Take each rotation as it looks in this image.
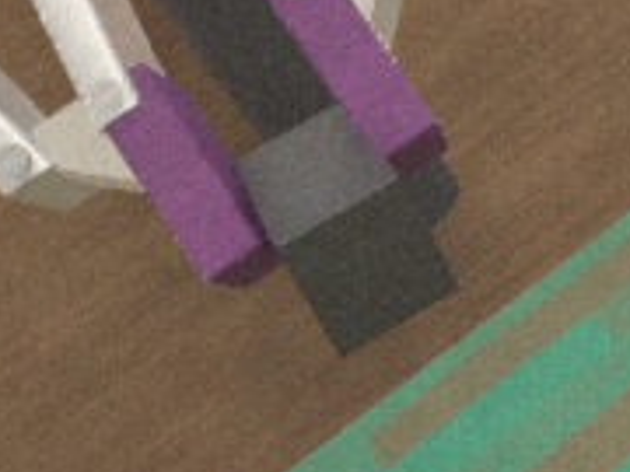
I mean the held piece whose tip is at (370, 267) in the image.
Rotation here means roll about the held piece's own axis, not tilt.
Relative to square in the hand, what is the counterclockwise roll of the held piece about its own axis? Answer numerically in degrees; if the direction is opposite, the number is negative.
-6
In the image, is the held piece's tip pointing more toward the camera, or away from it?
toward
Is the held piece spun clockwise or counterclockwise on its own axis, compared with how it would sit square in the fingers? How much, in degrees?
6 deg clockwise
